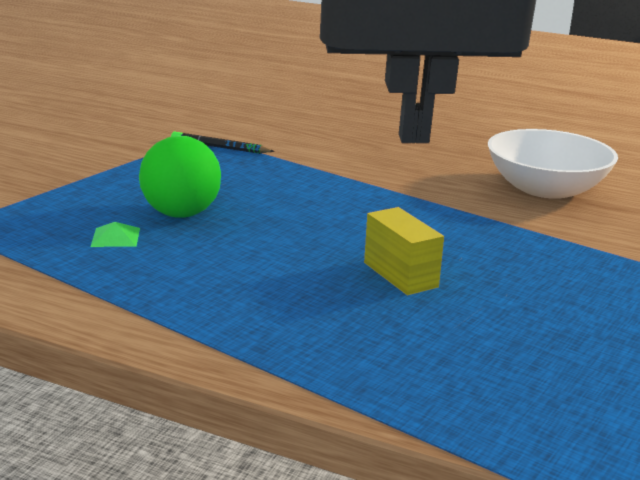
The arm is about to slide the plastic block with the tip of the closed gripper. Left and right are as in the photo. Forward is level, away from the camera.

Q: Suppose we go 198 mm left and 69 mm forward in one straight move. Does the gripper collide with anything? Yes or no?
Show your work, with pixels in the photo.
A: Path of the gripper's tip: [413, 139] to [110, 95]
Height above the table: 107 mm to 107 mm
Nothing is in the way.
Answer: No
